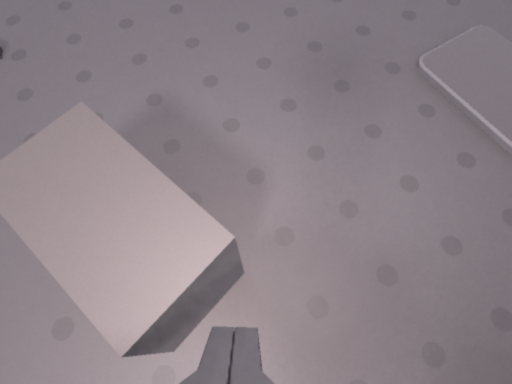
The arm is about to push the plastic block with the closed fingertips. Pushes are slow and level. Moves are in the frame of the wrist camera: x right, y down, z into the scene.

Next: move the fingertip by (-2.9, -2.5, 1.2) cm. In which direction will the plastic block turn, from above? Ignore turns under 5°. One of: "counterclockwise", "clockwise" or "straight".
straight

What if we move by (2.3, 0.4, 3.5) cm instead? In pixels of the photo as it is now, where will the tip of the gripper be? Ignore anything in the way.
(288, 321)

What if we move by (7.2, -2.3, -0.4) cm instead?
(437, 286)
